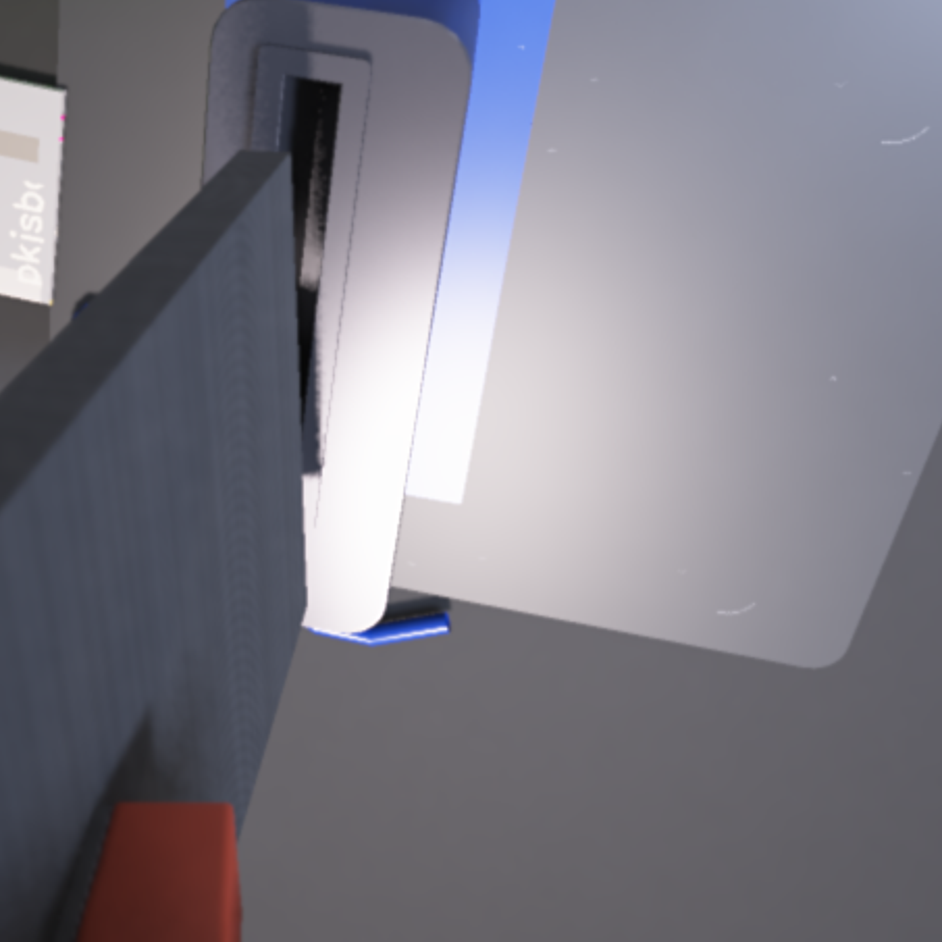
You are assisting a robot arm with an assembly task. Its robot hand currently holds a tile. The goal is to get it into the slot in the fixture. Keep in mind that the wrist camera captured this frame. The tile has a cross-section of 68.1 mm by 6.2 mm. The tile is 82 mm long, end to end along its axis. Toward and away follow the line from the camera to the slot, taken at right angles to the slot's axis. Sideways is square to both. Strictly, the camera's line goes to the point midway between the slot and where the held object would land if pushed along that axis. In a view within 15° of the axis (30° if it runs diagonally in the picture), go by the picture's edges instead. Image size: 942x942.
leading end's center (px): (277, 397)
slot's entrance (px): (288, 313)
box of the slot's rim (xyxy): [244, 75, 341, 513]
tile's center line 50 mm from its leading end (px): (124, 726)
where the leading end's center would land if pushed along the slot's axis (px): (299, 344)

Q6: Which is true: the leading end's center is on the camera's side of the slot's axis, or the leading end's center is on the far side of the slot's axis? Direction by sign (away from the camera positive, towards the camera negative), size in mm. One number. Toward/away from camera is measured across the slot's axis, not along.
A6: 4.1

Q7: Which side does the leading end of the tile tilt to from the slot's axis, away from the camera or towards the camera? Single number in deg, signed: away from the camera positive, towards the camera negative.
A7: -1

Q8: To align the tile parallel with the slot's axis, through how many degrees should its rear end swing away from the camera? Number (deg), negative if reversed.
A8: -1

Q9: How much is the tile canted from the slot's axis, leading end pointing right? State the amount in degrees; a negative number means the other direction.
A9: 1

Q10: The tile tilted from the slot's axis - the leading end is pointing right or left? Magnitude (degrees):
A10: right, 1°

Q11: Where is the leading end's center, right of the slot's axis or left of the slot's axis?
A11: right

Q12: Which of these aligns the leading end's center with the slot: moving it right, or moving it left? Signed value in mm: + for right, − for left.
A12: -3.2

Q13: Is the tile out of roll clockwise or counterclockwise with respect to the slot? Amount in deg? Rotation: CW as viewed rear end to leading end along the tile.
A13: counterclockwise, 7°

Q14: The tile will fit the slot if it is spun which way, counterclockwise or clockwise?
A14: clockwise
